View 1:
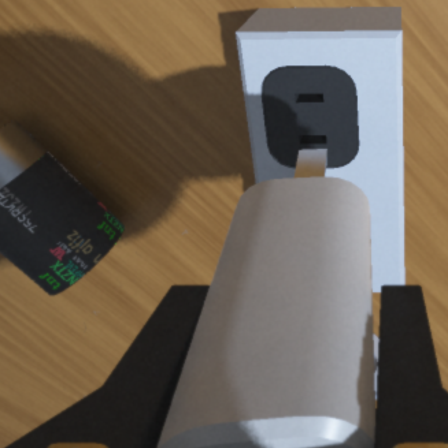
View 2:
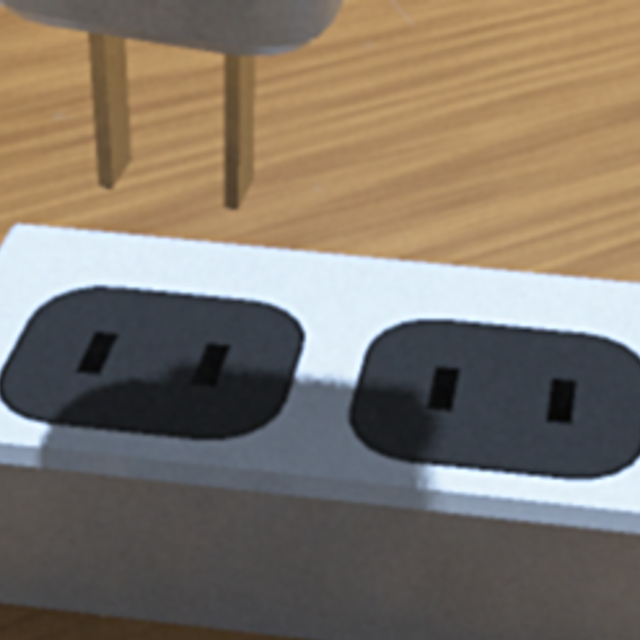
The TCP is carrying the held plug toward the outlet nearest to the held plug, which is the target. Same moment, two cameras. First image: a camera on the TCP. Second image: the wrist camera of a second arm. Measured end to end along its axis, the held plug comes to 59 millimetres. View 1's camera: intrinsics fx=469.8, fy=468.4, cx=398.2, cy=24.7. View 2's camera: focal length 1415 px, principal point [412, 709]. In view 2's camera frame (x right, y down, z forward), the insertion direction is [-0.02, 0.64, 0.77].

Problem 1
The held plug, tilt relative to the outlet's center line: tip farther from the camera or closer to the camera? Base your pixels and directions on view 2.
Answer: closer
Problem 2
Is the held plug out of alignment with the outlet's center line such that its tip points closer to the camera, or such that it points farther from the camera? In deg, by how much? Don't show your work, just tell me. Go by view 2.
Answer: closer, 2.8°
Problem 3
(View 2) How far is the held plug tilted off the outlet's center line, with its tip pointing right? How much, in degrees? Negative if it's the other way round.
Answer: -5.2
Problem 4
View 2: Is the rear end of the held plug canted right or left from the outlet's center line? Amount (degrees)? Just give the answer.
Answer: right, 5.2°
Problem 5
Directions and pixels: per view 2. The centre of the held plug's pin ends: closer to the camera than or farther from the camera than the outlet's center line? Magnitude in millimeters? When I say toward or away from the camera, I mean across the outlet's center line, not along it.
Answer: farther, 2.6 mm
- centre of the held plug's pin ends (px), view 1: [315, 173]
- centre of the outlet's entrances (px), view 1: [311, 119]
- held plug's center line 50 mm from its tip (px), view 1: [283, 421]
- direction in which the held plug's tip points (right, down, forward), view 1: [-0.08, -0.39, 0.92]
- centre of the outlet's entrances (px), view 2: [153, 358]
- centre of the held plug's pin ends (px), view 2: [177, 186]
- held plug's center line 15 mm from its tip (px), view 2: [173, 32]
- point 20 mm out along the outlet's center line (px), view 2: [128, 189]
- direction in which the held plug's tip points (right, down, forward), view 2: [-0.10, 0.69, 0.72]
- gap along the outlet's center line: 18.5 mm
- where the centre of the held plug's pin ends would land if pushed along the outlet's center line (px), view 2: [195, 340]
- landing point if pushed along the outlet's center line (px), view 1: [326, 130]
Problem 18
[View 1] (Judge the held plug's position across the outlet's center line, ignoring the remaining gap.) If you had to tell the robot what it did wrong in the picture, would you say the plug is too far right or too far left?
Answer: I'd say it's too far right.
